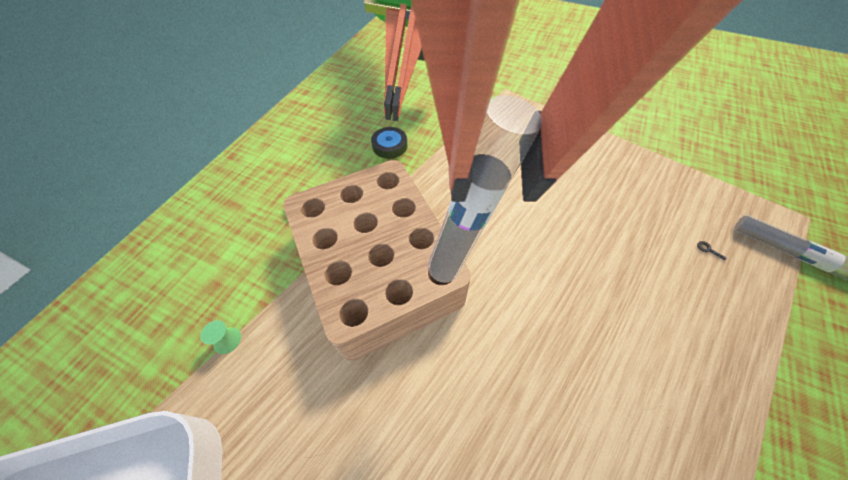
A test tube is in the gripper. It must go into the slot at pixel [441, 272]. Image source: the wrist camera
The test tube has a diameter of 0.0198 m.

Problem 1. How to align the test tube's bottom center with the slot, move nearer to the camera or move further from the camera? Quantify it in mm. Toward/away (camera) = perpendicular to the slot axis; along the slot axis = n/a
further, 33.0 mm
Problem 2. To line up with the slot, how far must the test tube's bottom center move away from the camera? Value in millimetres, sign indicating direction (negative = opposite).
33.0
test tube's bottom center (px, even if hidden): (443, 268)
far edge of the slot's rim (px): (442, 261)
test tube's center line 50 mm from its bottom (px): (465, 220)
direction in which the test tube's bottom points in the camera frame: [-0.18, 0.55, 0.82]
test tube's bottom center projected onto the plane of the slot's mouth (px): (440, 311)
